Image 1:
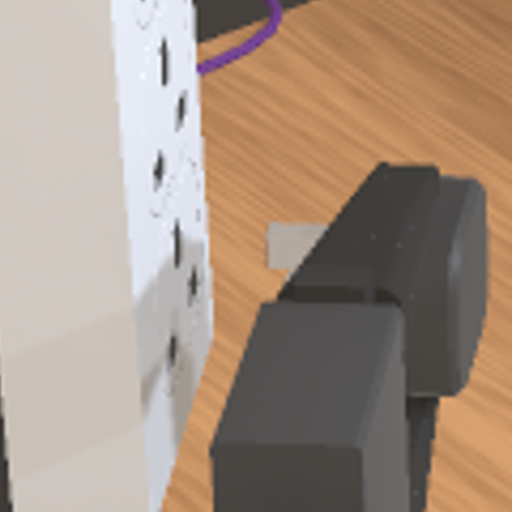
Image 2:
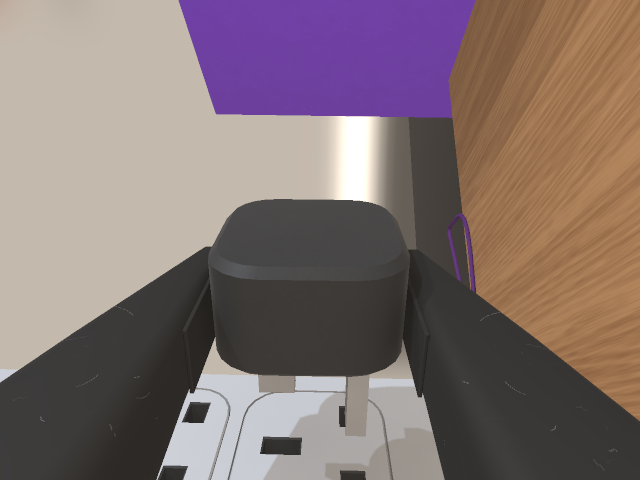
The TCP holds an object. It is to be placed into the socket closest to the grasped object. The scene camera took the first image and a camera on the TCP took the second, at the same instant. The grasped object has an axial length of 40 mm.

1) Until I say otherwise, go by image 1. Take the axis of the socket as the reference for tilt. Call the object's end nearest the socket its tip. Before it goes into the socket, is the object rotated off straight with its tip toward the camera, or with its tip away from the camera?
It's rotated with its tip away from the camera.

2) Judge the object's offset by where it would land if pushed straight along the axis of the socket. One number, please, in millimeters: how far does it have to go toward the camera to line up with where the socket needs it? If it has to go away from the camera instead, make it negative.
-1.0 mm

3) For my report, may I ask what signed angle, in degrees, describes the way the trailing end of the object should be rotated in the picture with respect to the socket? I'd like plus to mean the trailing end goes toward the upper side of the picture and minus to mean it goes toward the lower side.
+2°

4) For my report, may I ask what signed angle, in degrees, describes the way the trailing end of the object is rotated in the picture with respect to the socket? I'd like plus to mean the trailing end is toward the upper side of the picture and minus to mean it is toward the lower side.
-2°
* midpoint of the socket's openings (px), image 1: (180,276)
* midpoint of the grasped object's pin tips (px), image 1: (270,277)
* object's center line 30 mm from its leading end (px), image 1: (423,284)
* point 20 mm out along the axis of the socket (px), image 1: (283,277)
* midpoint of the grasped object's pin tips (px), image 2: (310,388)
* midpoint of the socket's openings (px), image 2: (312,446)
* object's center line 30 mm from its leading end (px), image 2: (310,272)
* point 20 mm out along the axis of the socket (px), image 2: (312,377)
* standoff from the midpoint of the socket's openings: 17.5 mm
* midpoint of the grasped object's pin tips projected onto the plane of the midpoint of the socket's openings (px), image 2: (310,449)
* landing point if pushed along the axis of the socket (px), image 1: (179,276)
